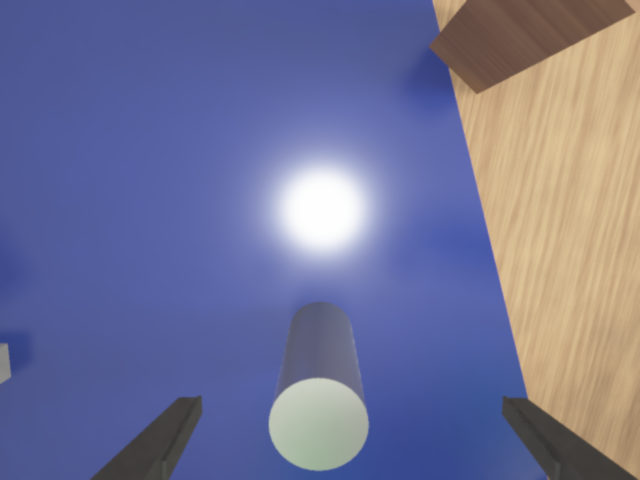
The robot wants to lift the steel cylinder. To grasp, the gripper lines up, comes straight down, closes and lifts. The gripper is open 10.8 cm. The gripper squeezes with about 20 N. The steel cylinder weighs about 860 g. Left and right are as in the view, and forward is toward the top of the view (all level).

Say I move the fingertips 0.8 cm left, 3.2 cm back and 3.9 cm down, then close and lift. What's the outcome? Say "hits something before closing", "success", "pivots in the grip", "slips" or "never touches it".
slips

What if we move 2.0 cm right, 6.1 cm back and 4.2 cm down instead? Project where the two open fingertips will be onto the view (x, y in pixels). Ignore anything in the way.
(273, 477) and (500, 478)

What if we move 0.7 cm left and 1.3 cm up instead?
(172, 423) and (496, 424)
